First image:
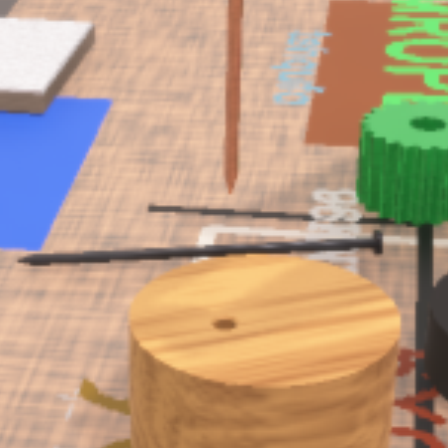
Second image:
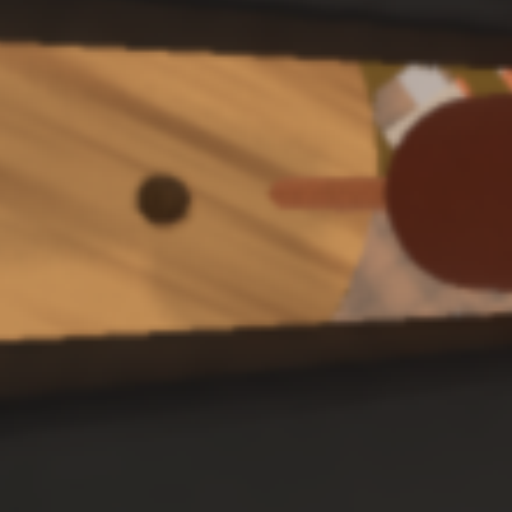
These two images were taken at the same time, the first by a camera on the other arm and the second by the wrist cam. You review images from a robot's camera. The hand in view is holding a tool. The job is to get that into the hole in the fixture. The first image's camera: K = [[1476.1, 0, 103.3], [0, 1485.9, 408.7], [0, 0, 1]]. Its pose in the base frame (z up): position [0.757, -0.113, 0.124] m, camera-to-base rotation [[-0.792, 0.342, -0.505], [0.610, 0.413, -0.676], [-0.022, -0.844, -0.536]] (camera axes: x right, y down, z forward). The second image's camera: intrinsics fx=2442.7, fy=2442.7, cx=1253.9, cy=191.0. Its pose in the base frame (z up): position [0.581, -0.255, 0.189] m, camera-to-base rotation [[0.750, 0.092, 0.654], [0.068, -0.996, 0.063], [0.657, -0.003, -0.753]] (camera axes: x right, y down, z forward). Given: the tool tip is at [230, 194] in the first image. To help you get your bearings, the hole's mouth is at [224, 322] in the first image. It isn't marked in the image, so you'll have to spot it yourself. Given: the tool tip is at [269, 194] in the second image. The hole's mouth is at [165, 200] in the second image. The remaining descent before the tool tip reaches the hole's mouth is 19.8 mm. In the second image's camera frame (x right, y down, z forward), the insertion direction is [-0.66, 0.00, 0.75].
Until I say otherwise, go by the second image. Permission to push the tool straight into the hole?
Yes. It's lined up and straight, so slide it straight in.
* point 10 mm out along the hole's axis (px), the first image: [226, 259]
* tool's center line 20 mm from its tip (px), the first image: [234, 49]
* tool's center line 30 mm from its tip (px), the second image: [481, 192]
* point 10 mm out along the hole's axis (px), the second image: [216, 200]
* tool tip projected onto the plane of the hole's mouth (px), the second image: [162, 194]
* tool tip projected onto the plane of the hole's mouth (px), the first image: [227, 323]
